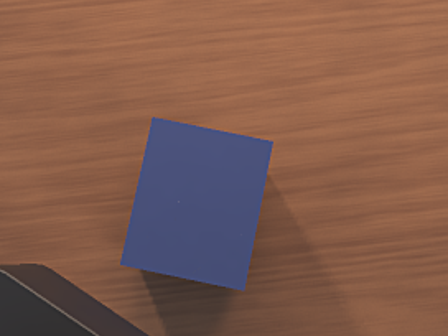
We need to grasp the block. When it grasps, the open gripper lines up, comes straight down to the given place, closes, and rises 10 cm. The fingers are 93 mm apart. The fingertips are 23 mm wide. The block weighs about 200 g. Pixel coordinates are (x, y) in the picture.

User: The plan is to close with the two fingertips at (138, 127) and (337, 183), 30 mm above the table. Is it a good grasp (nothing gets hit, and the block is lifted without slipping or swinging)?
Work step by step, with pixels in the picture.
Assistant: Way in: clear.
The fingers overlap it by 46 mm from their tips.
Width at the pads: 49 mm
Once gripped, the pads press on it head-on.
Weight: about 200 g
Center of mass: (198, 207), 27 mm horizontally from the middle of where it's gripped
The pads can hold that.
Answer: Yes.
